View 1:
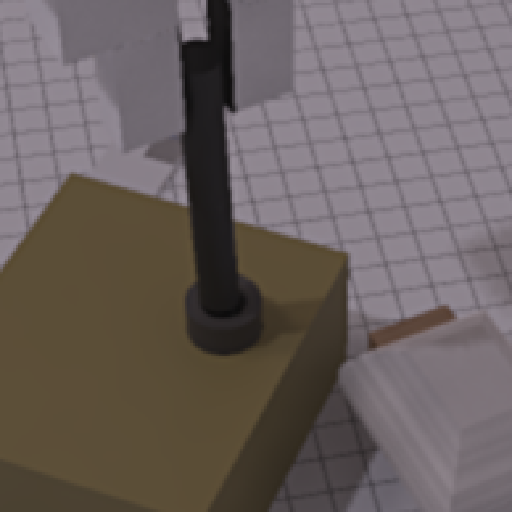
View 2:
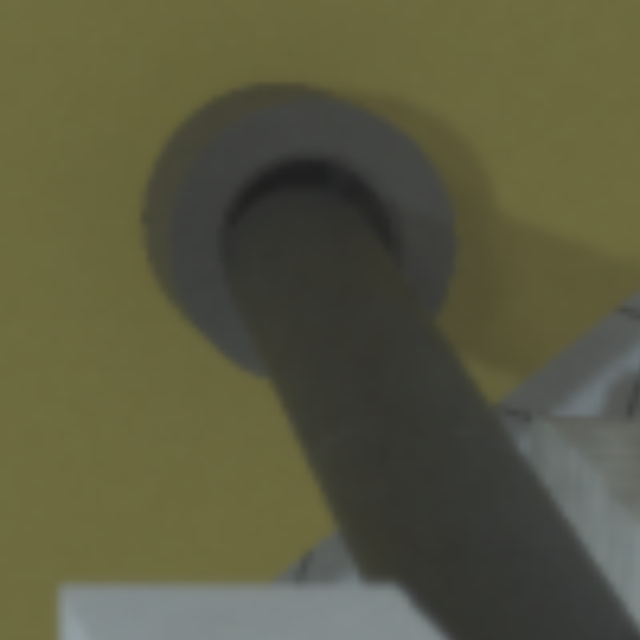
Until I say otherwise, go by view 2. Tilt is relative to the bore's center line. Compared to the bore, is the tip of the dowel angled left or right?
Right.
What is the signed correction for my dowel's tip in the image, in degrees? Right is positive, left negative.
-4°
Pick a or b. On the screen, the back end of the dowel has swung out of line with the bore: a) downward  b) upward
a
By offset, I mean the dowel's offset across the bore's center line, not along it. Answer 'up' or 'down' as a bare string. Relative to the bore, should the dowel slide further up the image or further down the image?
up
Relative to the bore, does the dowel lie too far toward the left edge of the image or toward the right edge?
It lies too far toward the left edge.
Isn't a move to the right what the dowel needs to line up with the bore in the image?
Yes
